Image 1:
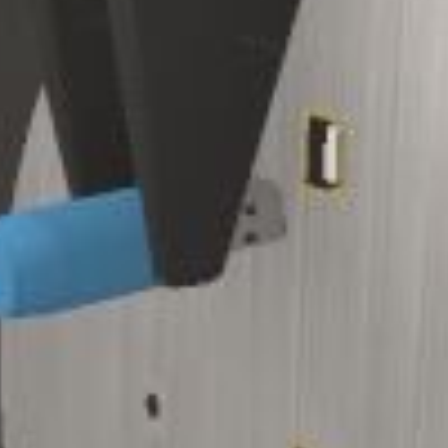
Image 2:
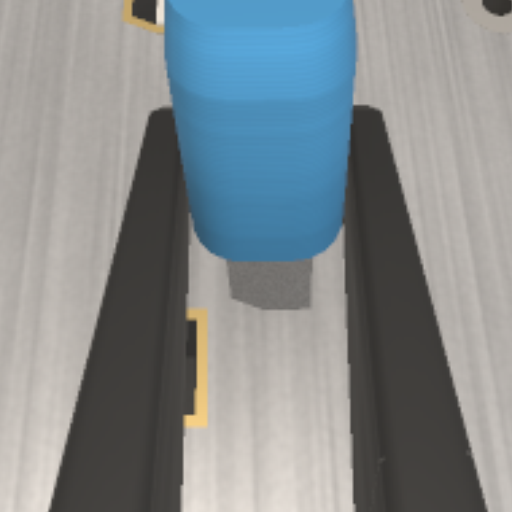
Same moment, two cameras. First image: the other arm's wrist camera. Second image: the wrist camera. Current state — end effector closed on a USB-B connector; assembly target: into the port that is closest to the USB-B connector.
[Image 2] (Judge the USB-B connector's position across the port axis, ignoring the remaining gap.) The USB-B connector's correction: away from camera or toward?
Toward the camera.
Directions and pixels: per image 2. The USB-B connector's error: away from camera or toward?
Away from the camera.
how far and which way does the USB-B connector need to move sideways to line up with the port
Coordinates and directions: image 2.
10 mm left
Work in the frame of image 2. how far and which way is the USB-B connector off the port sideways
10 mm right
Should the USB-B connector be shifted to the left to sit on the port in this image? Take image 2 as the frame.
Yes
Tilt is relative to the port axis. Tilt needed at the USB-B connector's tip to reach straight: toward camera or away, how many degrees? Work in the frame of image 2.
Away, 5°
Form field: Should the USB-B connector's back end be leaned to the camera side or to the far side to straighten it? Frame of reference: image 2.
The back end should be leaned 5° to the camera side.
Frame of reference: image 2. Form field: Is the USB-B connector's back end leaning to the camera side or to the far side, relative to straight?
The back end leans 5° to the far side.
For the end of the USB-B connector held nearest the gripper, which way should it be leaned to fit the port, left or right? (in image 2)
right
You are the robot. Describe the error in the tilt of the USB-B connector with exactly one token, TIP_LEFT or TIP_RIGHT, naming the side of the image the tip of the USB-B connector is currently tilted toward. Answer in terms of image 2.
TIP_RIGHT
